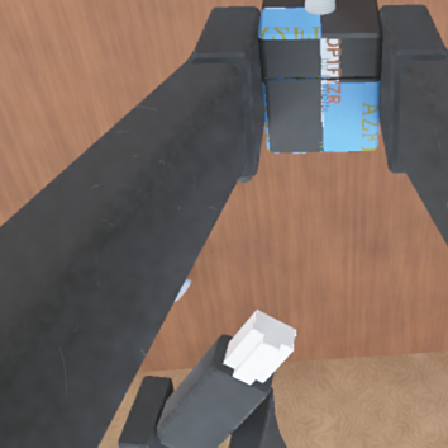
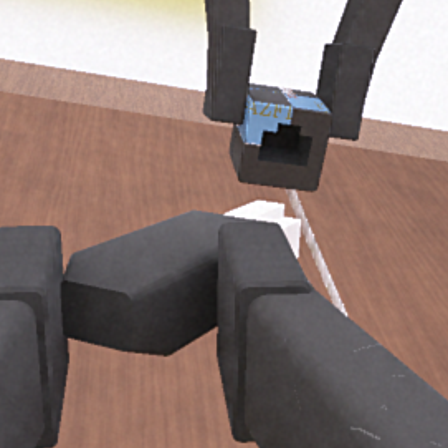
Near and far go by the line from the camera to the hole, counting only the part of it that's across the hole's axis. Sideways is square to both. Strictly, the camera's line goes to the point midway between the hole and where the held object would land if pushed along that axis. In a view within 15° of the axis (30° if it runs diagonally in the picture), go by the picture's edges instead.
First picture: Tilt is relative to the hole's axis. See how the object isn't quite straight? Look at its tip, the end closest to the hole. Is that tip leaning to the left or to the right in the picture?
Right
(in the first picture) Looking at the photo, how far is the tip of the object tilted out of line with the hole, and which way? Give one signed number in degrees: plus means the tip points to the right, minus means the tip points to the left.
33°
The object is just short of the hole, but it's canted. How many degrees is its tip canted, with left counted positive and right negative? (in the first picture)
-33°
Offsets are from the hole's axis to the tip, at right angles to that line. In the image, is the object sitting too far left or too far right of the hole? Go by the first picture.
Left
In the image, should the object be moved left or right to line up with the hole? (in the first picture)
Right
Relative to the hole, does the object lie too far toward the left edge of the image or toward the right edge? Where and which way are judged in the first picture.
It lies too far toward the left edge.
